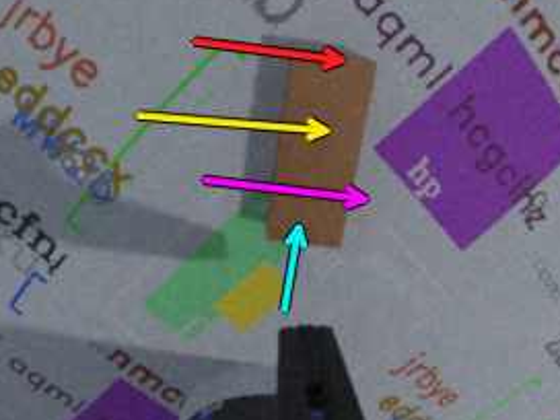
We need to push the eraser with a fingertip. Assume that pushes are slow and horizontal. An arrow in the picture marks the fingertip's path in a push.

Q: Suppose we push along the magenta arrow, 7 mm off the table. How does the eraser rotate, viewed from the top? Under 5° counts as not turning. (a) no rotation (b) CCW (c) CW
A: b
